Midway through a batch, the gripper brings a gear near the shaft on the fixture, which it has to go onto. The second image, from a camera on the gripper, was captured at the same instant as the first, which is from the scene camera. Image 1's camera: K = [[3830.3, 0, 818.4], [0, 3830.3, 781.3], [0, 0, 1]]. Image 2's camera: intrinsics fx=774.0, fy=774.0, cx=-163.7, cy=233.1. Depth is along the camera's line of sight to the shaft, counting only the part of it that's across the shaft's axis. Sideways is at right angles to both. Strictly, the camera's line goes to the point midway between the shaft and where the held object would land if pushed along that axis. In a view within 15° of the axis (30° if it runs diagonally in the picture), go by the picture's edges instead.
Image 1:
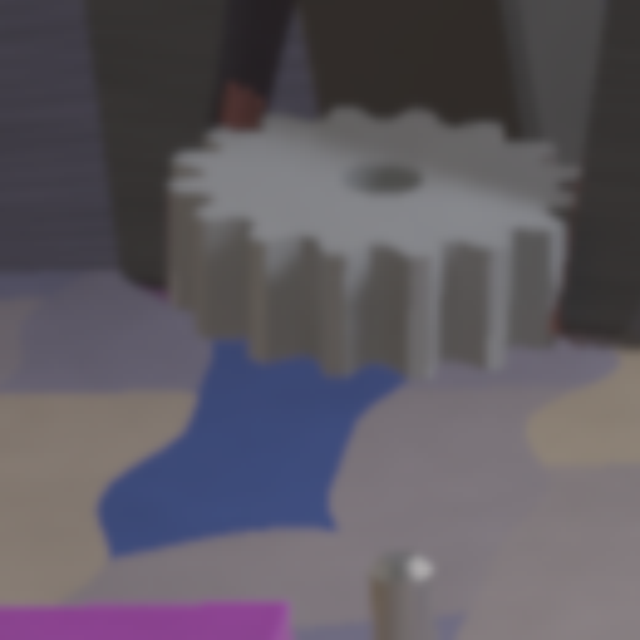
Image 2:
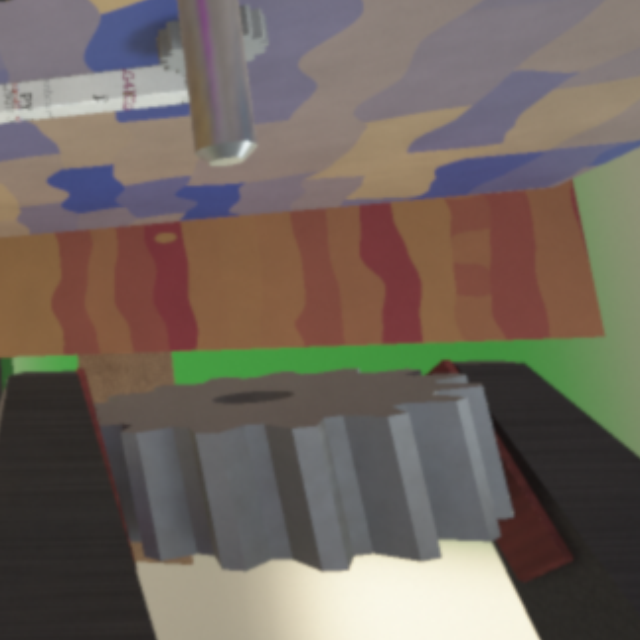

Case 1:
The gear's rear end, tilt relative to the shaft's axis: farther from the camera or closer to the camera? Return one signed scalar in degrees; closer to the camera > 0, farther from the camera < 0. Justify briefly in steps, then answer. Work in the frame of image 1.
If it were straight, the gear would be seen about 75° from end-on
It's seen about 68° from end-on
Its rear end leans 75 - 68 = 7° closer to the camera, so its leading end points farther from the camera
=> 7

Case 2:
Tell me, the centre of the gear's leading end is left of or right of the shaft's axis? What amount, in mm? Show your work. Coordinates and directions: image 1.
Leading end at [379, 297], shaft at [399, 556]
Gap along the axis ≈ 26.0 mm
Pushed straight on, it lands at [395, 559]
Its miss has a component of 4.0 px left
Scale that way ≈ 10.42 px/mm
Offset = 4.0 / 10.42 = 0.4 mm
=> Left, 0.4 mm

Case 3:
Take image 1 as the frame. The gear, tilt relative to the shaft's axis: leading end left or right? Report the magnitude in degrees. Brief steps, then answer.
Leading end at [379, 297]
10 mm back along its center line: [380, 196]
If it were straight, that would be at [372, 192]
The difference has a component of 7.9 px right
At about 10.85 px/mm, that's 7.9 / 10.85 = 0.7 mm
Its rear end leans asin(0.7 / 10) = 4° that way, so its leading end points left
=> Left, 4°

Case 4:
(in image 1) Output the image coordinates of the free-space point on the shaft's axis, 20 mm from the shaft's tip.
[387, 356]

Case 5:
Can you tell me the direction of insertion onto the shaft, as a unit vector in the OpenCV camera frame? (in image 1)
[0.02, 0.92, 0.38]

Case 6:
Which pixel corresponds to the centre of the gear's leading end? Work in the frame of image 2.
[252, 397]

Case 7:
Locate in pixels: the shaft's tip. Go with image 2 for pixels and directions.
[227, 161]

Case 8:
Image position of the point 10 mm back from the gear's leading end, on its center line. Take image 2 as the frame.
[272, 491]

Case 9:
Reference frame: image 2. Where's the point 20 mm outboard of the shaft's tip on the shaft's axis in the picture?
[249, 340]

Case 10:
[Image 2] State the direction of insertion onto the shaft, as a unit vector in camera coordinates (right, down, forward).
[-0.02, -0.98, 0.19]

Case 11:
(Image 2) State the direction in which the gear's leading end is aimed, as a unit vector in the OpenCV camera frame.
[-0.15, -0.98, 0.12]

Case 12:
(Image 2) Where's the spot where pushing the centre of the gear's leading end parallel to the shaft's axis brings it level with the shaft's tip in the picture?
[223, 163]

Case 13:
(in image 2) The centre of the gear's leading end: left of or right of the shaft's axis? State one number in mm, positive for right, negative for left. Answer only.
-0.4
